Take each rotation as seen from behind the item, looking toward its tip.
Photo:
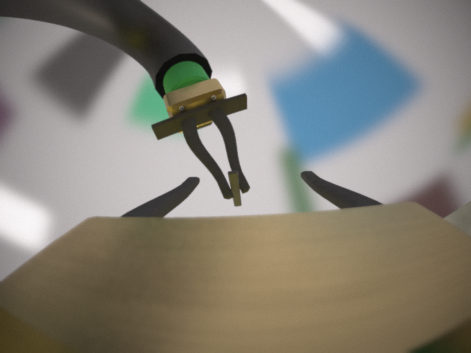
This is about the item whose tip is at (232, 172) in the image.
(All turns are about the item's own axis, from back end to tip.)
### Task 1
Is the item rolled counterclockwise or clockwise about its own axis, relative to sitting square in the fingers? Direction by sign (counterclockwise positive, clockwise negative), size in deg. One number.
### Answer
+18

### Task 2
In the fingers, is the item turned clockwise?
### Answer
No
